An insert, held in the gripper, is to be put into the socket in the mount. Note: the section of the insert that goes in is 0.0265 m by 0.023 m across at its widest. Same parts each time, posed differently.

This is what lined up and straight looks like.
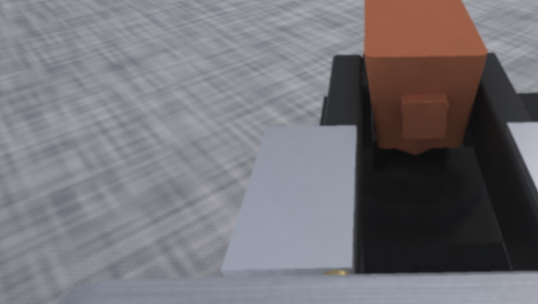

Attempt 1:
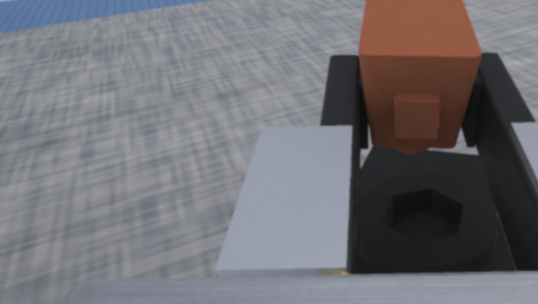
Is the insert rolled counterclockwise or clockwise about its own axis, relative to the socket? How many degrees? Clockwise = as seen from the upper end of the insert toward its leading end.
14 degrees counterclockwise

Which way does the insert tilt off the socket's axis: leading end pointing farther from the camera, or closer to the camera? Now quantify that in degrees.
4 degrees farther

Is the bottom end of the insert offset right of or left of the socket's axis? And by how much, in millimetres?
4 mm left
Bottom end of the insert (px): [410, 134]
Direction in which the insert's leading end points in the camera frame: [0.00, 0.87, 0.50]

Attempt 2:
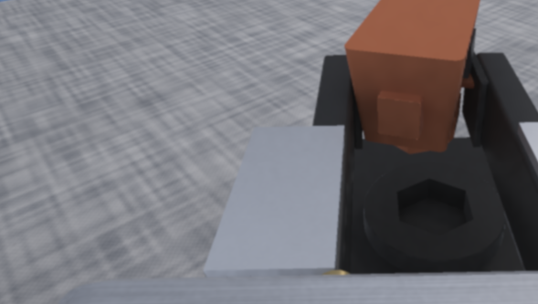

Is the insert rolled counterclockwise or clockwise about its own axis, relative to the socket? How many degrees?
16 degrees clockwise

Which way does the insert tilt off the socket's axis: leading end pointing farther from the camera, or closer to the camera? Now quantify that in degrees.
0 degrees

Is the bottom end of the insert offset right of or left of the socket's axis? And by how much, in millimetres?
7 mm left
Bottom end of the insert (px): [416, 134]
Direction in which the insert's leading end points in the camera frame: [0.01, 0.87, 0.50]

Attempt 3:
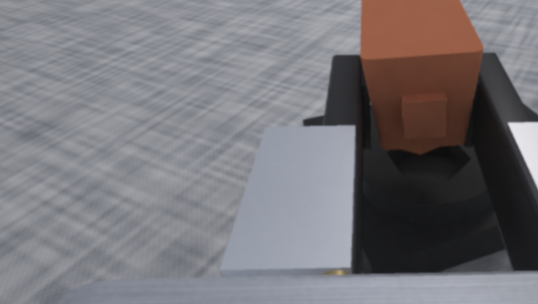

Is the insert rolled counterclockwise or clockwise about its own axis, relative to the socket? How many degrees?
20 degrees clockwise

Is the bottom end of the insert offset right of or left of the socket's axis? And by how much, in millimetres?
4 mm left
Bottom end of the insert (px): [417, 134]
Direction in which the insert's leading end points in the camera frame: [0.07, 0.87, 0.49]
